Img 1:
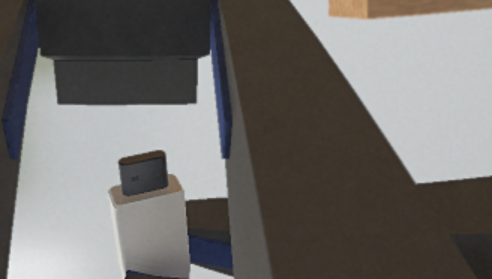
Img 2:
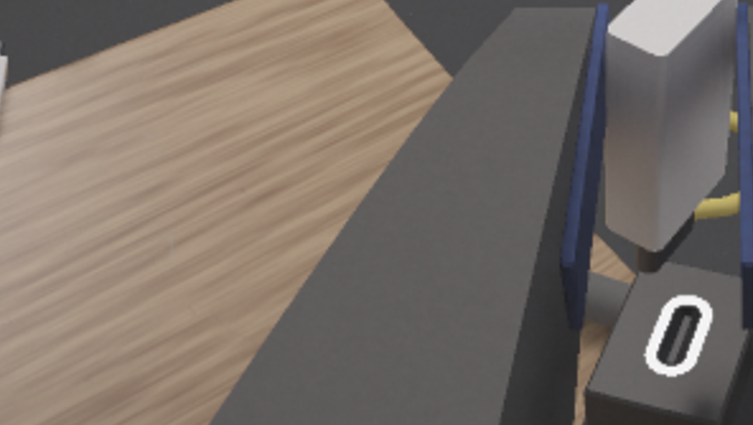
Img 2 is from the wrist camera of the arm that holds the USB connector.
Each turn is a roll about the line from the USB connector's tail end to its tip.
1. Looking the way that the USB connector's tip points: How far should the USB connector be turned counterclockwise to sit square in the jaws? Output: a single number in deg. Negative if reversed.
31

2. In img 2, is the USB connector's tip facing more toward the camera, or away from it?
Away

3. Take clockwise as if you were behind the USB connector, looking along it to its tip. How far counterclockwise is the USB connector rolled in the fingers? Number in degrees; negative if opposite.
-31

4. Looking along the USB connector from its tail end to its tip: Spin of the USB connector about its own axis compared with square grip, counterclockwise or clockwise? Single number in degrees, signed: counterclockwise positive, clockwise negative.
-31
